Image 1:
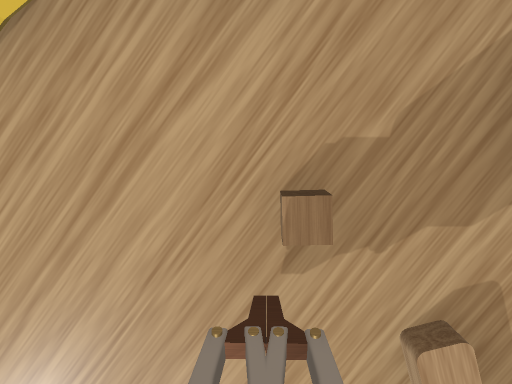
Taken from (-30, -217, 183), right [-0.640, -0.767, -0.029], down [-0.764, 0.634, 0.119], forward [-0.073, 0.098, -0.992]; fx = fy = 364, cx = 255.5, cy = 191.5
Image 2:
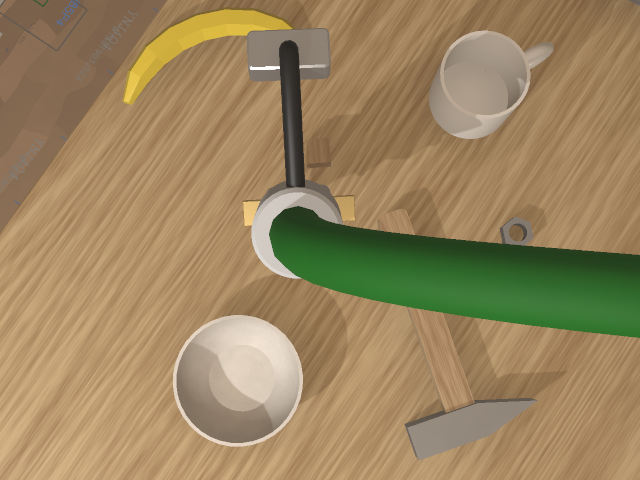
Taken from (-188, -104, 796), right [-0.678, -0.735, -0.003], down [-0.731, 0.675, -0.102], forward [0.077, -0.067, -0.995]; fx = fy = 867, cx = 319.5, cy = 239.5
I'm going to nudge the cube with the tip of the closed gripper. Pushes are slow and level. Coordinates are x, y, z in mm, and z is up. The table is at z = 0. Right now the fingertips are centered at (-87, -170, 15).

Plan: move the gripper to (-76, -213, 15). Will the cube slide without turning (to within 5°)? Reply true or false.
false

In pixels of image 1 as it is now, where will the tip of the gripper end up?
(322, 230)

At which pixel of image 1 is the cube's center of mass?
(304, 216)

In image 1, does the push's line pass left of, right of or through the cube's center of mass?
Right of it

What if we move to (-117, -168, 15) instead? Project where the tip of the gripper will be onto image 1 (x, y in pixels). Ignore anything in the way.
(303, 349)
